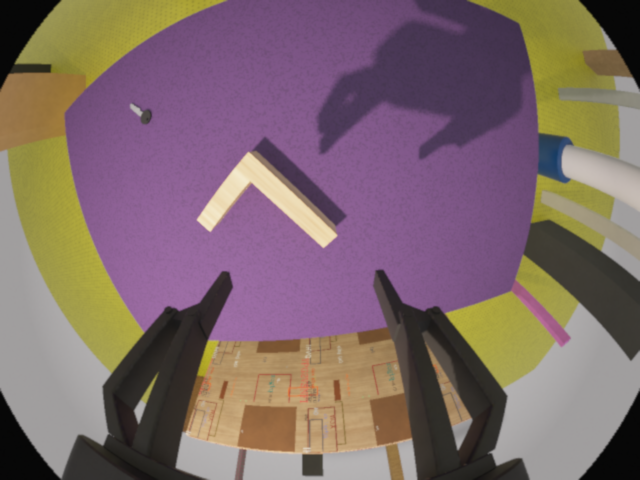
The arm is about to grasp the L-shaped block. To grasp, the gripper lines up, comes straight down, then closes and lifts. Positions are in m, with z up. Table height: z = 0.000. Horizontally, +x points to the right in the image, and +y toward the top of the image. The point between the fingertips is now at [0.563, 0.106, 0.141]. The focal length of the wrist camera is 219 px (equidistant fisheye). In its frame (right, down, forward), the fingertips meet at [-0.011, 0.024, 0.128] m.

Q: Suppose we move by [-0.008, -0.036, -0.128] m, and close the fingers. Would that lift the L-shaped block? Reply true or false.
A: false
